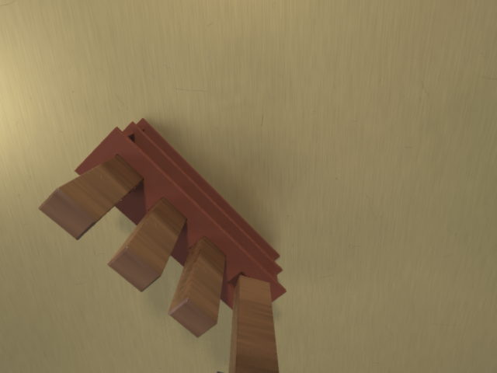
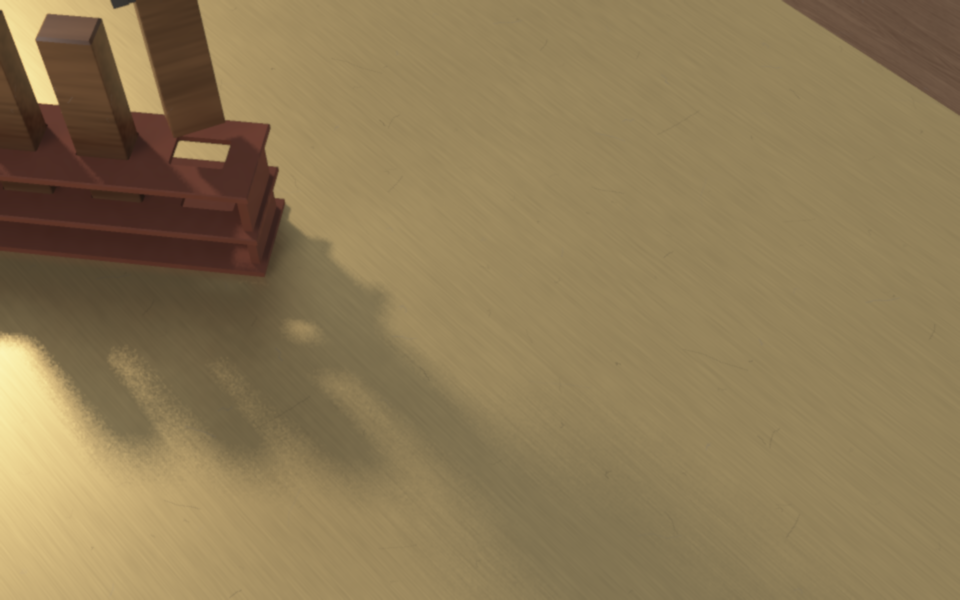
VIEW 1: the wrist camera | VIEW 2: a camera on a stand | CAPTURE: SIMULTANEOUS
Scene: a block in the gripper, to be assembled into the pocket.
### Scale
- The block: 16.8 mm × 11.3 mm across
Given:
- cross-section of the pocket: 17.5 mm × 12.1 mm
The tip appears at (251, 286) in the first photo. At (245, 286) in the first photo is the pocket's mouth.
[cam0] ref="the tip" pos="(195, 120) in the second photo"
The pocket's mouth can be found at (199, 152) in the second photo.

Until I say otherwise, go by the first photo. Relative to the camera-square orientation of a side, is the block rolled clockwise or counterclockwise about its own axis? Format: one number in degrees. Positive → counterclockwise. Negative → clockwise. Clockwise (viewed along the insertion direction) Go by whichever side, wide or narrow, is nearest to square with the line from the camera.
-19
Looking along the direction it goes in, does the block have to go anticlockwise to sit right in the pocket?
No
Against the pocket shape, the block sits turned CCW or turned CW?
CCW
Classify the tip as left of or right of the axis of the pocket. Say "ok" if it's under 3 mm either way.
right
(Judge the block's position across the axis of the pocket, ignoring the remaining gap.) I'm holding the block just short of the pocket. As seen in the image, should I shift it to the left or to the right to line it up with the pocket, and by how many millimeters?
To the left, 3.7 mm
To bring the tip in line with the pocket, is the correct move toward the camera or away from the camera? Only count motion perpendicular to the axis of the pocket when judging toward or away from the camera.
away
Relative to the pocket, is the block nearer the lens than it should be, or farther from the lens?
Nearer
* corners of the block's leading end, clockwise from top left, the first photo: (240, 275), (268, 282), (262, 297), (235, 290)
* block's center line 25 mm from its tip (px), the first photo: (252, 321)
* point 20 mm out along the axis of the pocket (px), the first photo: (244, 311)
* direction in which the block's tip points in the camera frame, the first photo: [0.00, -0.33, 0.94]
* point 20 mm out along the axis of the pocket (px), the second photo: (188, 107)
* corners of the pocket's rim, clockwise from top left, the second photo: (177, 135), (231, 140), (222, 169), (167, 164)
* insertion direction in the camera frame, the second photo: [0.01, 0.59, 0.81]
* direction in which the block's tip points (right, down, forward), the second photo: [0.01, 0.59, 0.81]
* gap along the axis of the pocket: 0.0075 m
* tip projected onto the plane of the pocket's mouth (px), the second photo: (199, 136)
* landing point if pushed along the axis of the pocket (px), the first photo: (251, 277)
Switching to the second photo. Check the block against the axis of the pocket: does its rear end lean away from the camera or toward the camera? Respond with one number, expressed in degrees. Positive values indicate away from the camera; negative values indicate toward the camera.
0
